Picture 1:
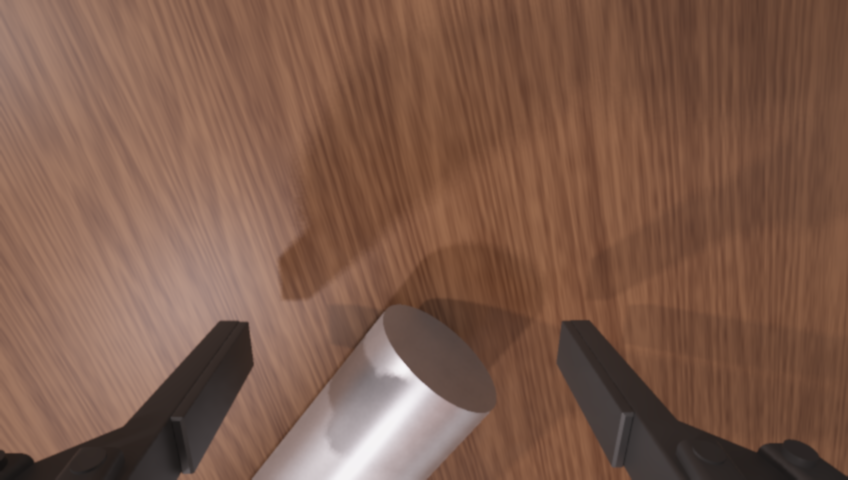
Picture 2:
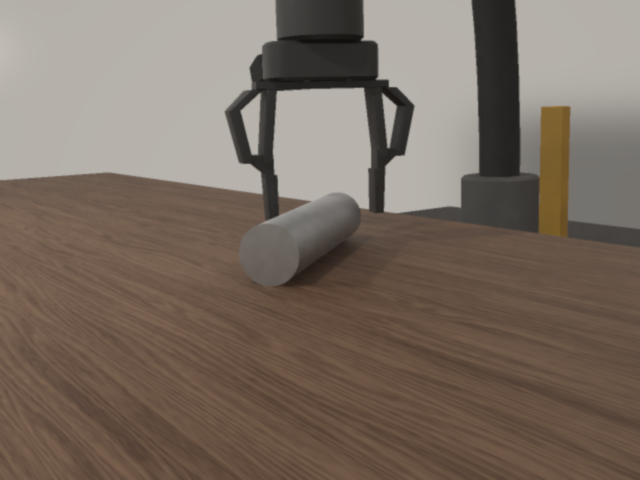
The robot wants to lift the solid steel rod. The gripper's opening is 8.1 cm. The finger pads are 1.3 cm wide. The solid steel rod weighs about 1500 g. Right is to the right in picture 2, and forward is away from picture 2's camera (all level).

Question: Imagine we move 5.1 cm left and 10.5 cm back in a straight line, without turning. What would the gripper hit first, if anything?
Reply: The solid steel rod
